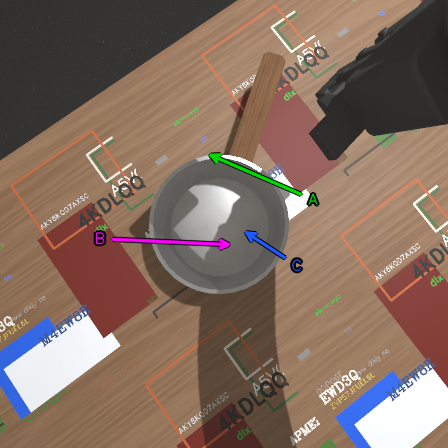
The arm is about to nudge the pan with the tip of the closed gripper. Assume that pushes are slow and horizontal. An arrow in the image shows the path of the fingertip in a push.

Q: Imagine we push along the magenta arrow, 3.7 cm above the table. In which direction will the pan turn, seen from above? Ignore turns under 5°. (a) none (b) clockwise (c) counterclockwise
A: c
